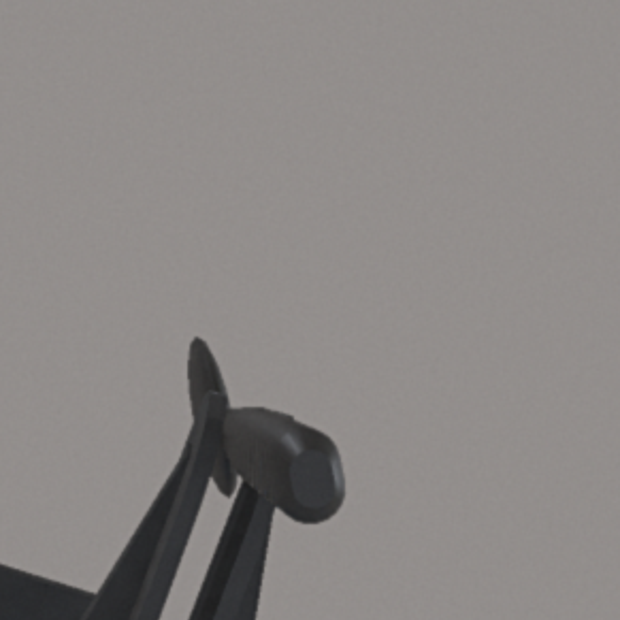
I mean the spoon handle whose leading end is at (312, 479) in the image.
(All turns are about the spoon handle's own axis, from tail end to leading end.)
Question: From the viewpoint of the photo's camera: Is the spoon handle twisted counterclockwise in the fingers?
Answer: Yes
